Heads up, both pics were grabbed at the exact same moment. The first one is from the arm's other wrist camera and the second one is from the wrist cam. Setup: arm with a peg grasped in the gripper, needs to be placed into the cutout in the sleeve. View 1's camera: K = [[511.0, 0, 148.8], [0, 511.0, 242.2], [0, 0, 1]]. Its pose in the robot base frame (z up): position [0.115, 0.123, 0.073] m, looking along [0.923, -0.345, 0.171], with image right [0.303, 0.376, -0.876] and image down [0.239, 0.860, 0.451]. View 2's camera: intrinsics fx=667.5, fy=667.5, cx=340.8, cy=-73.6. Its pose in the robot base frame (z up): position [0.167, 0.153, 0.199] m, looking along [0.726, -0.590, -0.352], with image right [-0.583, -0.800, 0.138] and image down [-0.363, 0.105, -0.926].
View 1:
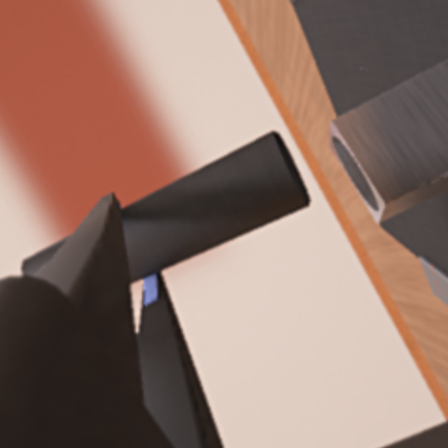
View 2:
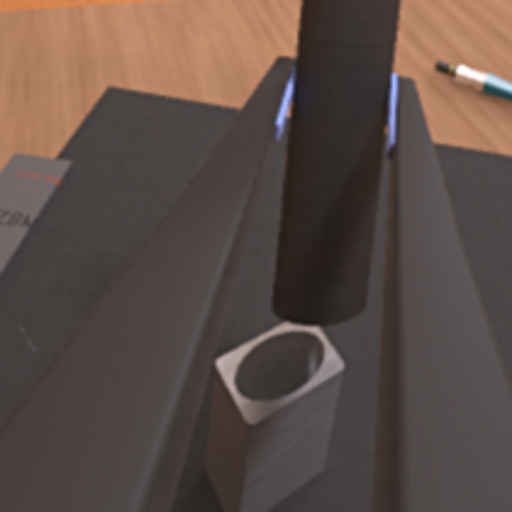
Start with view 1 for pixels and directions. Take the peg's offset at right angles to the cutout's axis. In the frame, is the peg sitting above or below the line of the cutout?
Above
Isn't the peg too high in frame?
Yes
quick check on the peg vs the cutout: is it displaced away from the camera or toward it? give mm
away from the camera, 3.3 mm
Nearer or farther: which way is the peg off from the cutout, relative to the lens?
Farther
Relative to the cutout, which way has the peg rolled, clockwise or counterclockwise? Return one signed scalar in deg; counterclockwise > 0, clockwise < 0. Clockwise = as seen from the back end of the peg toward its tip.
-22
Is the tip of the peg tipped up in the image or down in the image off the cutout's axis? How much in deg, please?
2° down
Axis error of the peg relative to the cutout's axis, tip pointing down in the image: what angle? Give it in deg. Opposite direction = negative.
2
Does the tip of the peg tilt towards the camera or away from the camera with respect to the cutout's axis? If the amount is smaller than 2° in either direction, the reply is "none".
towards
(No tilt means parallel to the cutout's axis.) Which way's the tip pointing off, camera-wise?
Toward the camera.
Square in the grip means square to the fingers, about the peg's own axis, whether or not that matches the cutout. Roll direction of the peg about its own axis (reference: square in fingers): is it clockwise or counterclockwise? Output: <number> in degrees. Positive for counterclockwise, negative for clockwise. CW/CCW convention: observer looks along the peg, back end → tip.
19
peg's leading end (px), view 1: x=295, y=166
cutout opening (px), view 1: x=354, y=173
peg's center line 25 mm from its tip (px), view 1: x=217, y=203
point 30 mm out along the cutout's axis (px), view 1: x=254, y=223
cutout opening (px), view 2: x=280, y=363
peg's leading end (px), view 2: x=319, y=308
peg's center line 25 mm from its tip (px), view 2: x=329, y=214
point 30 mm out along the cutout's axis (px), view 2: x=294, y=273
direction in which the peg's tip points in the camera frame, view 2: [-0.10, 0.99, 0.12]
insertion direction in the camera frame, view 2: [-0.14, 0.93, 0.35]
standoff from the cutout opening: 12.6 mm
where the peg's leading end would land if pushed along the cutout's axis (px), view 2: x=313, y=344
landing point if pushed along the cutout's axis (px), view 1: x=336, y=145
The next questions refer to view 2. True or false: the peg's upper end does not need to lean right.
false
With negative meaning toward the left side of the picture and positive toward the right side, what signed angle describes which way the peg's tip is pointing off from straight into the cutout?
+3°
